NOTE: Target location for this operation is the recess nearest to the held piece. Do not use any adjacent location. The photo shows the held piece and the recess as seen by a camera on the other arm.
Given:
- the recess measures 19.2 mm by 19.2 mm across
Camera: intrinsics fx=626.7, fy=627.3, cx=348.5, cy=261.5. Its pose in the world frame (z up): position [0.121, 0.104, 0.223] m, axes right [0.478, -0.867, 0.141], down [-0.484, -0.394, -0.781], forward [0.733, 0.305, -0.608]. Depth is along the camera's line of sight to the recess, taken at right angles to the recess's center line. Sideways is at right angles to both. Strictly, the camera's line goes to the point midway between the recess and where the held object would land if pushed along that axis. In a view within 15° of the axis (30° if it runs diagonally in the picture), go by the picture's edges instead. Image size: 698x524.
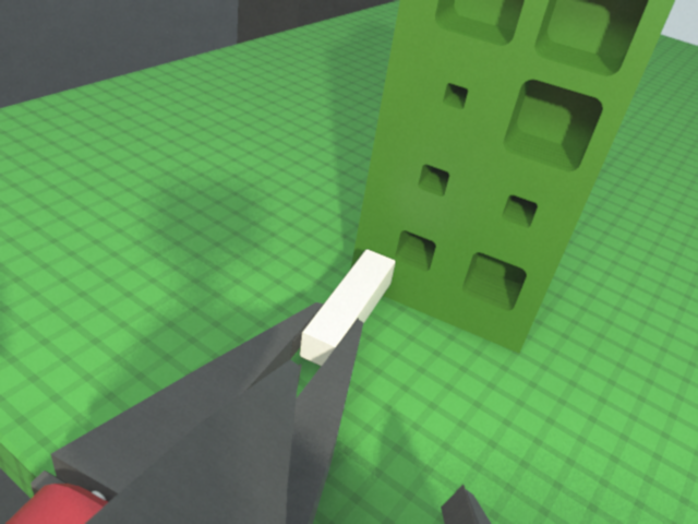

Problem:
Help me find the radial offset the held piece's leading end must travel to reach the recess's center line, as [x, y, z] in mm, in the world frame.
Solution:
[0.6, -10.9, 1.6]
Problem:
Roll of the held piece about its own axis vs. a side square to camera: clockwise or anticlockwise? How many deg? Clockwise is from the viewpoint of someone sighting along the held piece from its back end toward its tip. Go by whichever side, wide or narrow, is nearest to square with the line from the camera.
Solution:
Anticlockwise, 18 degrees
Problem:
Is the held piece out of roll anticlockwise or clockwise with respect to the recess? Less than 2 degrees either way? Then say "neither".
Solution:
neither
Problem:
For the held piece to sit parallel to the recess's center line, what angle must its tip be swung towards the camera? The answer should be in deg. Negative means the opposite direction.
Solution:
-3
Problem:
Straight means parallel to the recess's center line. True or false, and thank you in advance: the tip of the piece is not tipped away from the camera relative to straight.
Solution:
True
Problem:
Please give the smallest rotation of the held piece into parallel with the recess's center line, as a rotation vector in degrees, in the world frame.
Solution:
[0, 4, 0]
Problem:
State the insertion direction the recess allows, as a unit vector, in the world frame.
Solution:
[1.00, 0.05, 0.00]
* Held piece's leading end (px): (378, 266)
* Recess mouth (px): (415, 251)
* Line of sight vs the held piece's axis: 44 degrees
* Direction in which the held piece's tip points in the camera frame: [0.44, -0.55, 0.71]
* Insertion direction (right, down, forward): [0.43, -0.50, 0.75]
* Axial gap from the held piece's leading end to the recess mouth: 21.0 mm
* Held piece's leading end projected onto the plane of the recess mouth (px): (394, 245)
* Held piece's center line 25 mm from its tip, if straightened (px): (356, 295)
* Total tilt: 4 degrees
